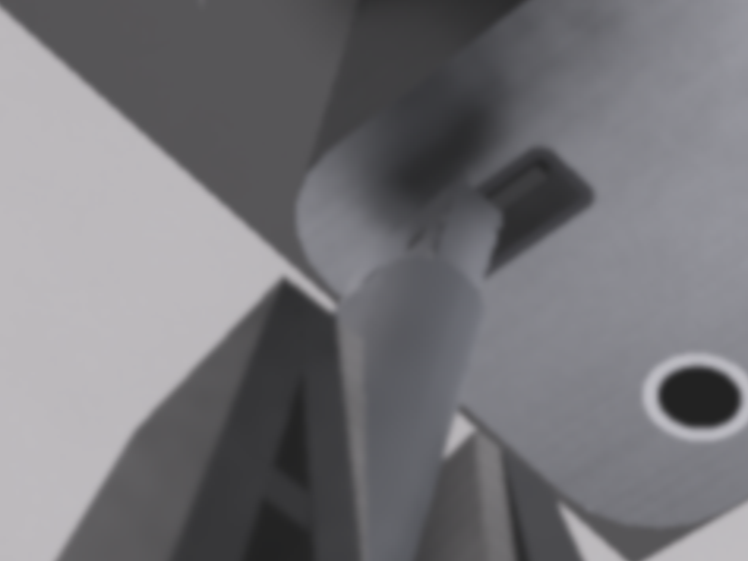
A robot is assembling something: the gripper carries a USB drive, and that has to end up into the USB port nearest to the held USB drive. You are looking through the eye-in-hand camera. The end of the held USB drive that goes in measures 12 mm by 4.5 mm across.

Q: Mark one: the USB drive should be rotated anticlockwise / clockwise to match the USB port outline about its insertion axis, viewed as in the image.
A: clockwise

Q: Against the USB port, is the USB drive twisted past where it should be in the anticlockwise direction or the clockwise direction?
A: anticlockwise

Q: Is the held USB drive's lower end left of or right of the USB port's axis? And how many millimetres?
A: 5.3 mm left

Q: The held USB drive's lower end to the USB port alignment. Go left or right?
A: right

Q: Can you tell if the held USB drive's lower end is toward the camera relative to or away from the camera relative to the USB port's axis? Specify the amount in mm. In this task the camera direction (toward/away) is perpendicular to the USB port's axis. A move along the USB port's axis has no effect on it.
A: 0.5 mm toward

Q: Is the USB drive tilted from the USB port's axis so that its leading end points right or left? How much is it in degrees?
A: 4 degrees right

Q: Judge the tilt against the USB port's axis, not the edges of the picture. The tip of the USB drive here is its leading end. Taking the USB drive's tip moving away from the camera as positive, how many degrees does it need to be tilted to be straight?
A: -5°

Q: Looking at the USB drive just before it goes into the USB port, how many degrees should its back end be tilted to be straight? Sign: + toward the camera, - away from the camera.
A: -5°
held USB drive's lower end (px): (429, 240)
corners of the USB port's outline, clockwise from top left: (425, 237), (541, 155), (584, 196), (468, 276)
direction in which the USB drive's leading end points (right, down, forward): [0.22, -0.40, 0.89]
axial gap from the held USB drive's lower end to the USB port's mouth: 5.4 mm
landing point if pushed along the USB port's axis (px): (437, 198)
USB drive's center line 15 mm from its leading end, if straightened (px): (402, 369)
